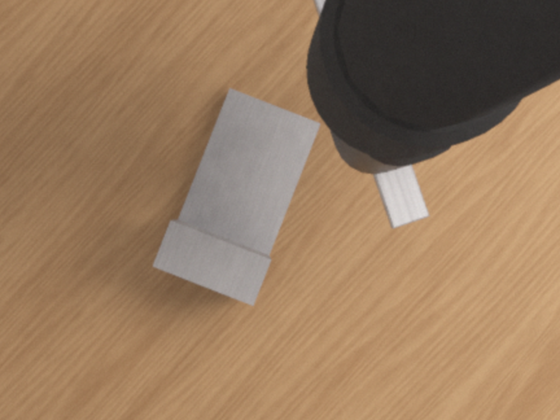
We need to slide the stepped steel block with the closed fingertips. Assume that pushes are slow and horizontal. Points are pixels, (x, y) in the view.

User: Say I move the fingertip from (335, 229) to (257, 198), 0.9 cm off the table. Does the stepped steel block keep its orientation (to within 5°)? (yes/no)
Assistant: no
